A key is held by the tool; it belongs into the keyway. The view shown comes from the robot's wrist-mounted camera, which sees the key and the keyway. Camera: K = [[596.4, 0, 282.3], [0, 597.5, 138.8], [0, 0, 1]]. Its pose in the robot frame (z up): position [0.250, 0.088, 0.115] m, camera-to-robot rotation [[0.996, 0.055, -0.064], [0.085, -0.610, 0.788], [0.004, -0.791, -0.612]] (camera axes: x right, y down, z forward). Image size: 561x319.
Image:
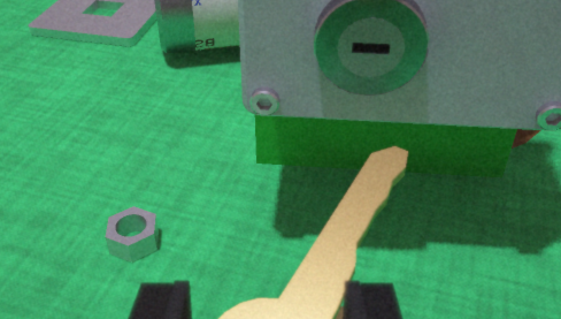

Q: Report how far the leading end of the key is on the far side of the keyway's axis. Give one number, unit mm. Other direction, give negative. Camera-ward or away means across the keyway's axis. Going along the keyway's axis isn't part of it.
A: 1

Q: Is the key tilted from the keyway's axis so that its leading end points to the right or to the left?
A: Right

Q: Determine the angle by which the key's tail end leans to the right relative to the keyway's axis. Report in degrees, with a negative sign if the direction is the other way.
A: -28

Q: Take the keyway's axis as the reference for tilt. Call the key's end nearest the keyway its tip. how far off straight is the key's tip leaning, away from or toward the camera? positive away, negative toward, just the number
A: -9°

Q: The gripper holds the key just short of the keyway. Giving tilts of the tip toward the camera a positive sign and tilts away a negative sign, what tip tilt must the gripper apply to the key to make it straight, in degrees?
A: -9°

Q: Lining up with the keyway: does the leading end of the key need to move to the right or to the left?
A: Left

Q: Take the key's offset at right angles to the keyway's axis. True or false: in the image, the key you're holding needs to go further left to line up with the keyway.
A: True

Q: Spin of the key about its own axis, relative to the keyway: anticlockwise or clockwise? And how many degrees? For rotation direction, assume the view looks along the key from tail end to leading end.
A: 0°

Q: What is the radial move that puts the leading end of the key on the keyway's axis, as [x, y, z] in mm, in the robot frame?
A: [-3.7, 0.0, 0.1]

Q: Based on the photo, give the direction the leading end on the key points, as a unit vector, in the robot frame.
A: [0.44, 0.87, 0.21]

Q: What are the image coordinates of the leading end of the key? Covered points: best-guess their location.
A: (400, 153)

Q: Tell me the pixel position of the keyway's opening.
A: (370, 48)

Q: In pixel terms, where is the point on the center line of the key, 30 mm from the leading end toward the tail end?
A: (306, 310)

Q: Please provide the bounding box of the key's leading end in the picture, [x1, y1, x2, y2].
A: [393, 146, 408, 159]

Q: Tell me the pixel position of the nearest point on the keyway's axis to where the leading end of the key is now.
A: (377, 151)

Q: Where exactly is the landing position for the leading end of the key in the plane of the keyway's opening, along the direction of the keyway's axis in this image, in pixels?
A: (389, 49)
